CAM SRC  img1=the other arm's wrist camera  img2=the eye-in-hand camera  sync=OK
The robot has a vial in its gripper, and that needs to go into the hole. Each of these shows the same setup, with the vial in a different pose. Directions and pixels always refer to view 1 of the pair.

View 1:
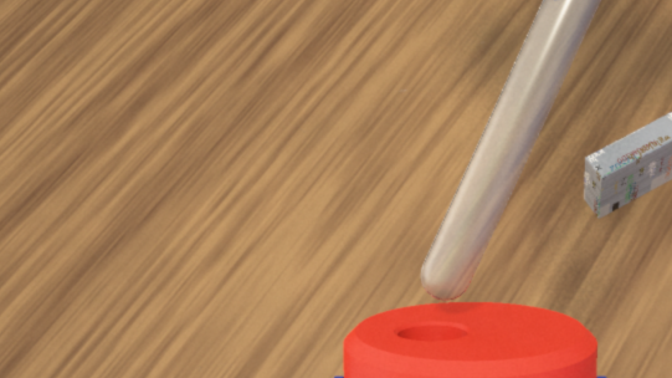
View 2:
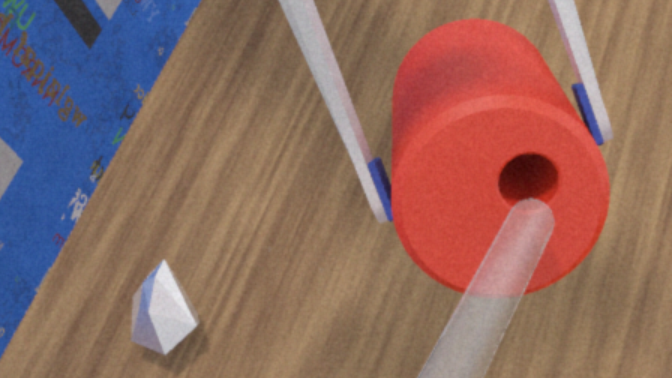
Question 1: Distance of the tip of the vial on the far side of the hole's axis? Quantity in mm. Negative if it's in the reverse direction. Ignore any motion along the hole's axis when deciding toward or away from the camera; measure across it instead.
4.1

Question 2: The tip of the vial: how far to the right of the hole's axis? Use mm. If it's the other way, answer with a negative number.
0.6

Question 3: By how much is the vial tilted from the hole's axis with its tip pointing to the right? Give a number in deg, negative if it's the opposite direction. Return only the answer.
-24.6

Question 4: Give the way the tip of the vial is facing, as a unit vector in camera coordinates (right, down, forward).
[-0.42, 0.90, 0.10]

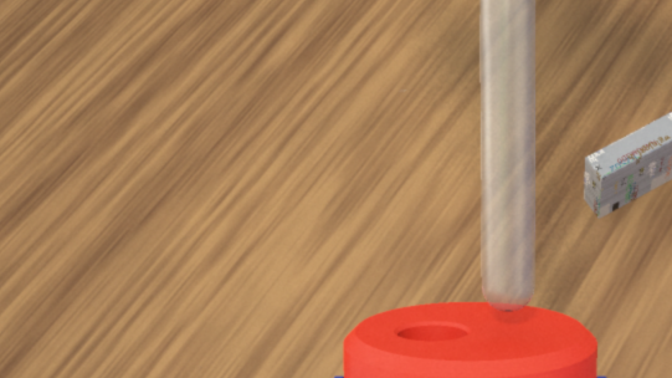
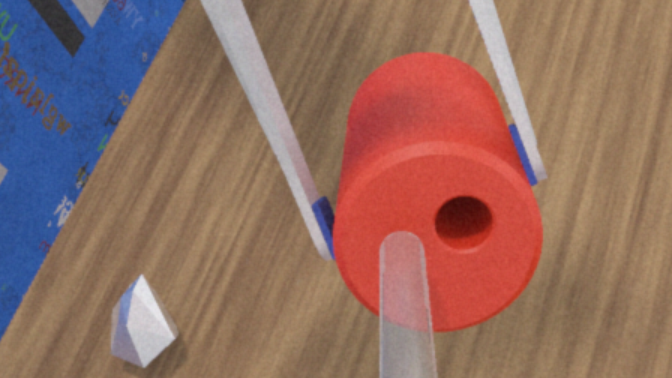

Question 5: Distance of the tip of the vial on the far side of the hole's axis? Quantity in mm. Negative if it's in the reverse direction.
-2.8

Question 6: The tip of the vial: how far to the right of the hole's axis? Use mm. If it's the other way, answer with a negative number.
13.8

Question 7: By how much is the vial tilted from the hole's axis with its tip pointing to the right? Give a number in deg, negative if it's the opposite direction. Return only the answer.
0.5

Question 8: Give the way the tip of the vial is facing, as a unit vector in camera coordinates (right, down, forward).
[0.01, 0.99, 0.13]

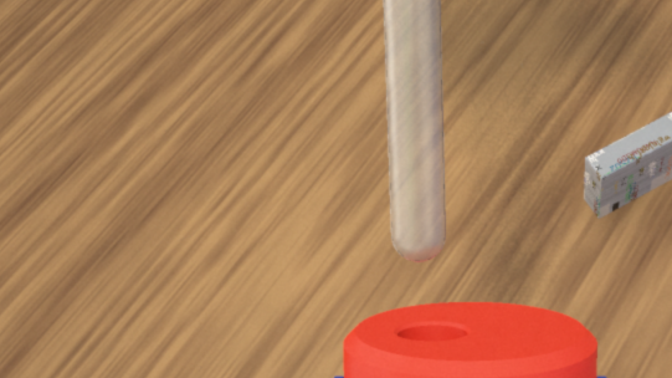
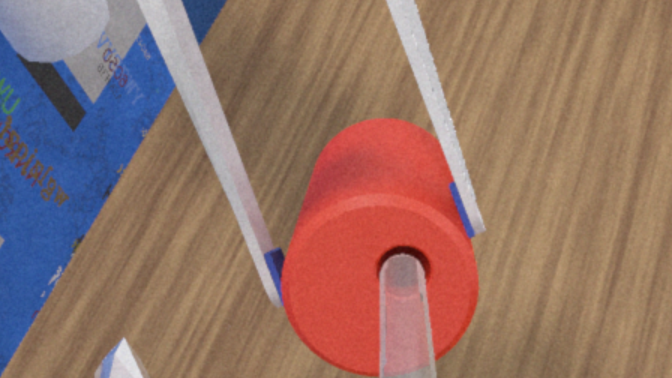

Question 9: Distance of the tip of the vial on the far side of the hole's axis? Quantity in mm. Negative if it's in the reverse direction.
-6.1

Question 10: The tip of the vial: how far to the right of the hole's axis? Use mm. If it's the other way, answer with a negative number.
-2.2

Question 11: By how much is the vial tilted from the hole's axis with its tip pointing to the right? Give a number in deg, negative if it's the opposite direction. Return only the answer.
1.1

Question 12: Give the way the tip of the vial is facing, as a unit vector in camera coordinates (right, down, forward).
[0.02, 0.99, 0.13]
